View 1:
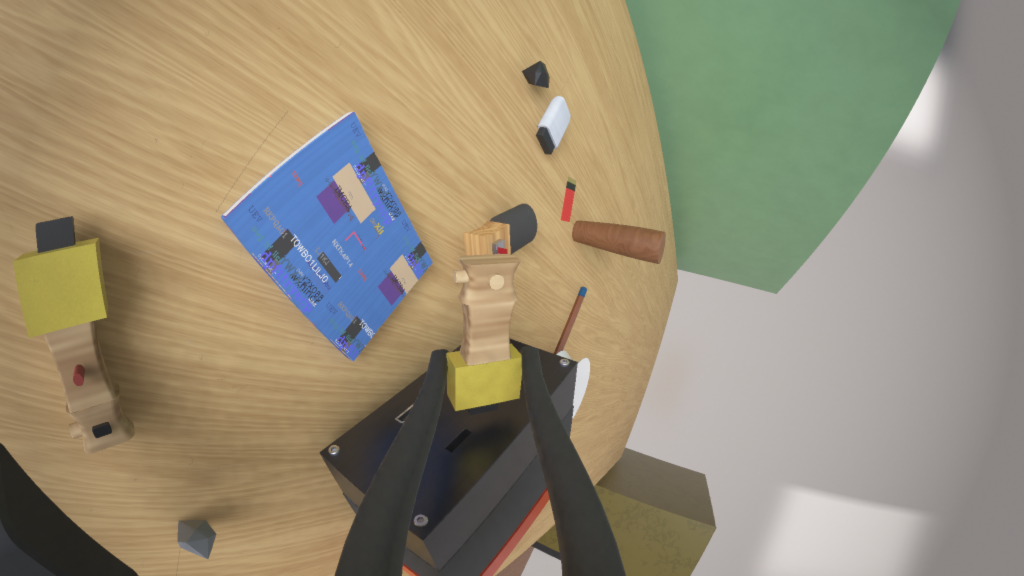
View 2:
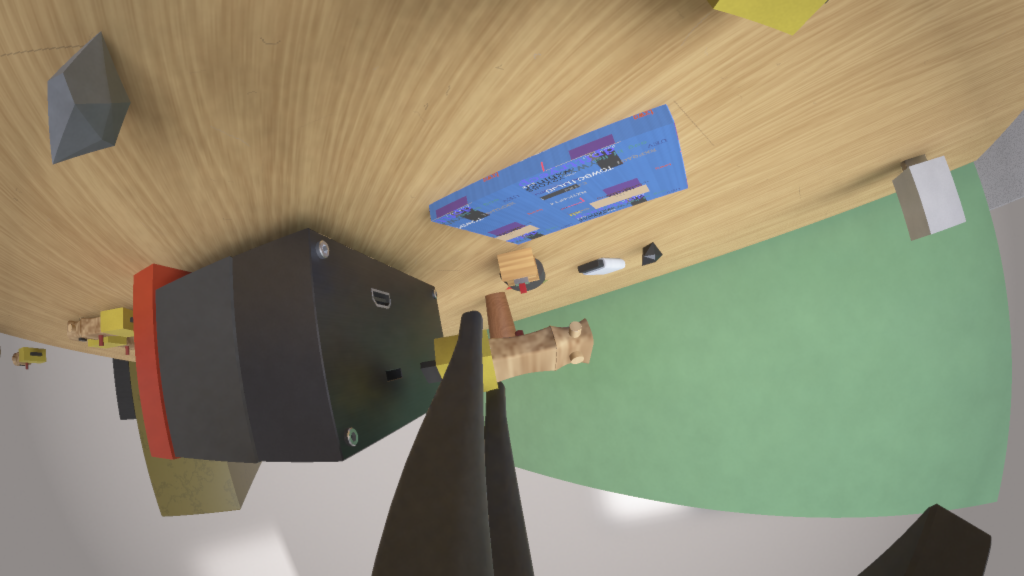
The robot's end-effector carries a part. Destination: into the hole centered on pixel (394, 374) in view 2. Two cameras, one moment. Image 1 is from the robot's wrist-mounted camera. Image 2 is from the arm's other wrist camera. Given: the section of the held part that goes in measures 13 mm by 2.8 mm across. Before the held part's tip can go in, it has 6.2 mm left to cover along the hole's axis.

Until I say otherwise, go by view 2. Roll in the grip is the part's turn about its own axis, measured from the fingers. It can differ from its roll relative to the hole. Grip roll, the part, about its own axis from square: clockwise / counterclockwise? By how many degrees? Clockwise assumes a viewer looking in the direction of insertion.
23° counterclockwise

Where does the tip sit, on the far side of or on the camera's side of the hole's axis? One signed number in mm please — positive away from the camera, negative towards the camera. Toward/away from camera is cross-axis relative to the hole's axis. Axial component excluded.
15.5

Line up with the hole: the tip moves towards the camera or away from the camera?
Towards

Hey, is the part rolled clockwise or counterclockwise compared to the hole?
Clockwise

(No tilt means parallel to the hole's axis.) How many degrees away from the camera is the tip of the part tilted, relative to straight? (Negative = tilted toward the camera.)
-9°

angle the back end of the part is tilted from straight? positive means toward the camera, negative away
-9°
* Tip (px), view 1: (482, 410)
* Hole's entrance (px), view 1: (458, 439)
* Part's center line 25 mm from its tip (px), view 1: (484, 362)
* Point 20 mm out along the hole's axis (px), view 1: (452, 407)
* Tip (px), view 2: (424, 373)
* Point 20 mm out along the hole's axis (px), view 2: (444, 365)
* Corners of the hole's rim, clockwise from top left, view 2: (385, 371), (400, 368), (402, 377), (387, 381)
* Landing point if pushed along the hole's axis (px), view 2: (410, 375)
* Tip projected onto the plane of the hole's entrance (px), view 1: (483, 420)
